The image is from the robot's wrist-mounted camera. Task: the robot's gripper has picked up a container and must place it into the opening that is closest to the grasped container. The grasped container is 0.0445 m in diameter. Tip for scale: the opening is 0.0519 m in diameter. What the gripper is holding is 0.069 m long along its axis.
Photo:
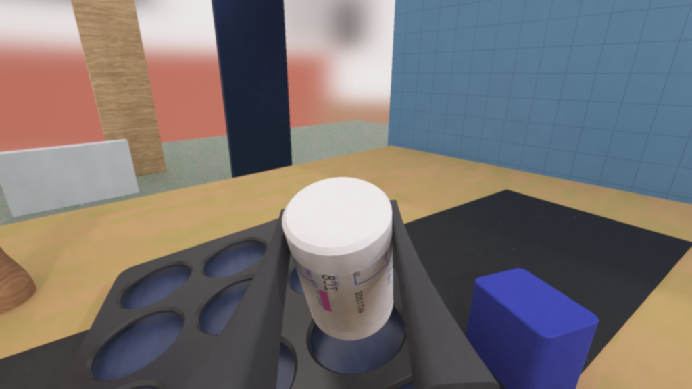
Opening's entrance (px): (356, 327)
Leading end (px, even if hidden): (351, 301)
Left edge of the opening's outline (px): (309, 340)
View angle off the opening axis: 44 deg
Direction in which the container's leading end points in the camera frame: [0.10, 0.75, 0.65]
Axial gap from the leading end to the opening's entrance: 0.0147 m
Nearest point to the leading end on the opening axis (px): (351, 307)
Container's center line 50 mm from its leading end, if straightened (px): (332, 221)
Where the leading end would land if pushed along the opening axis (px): (356, 321)
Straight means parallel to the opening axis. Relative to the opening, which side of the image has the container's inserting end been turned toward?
Left
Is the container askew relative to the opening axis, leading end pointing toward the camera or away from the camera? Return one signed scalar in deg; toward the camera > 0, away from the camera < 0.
-17
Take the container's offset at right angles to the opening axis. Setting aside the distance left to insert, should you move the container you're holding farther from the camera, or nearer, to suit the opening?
Nearer
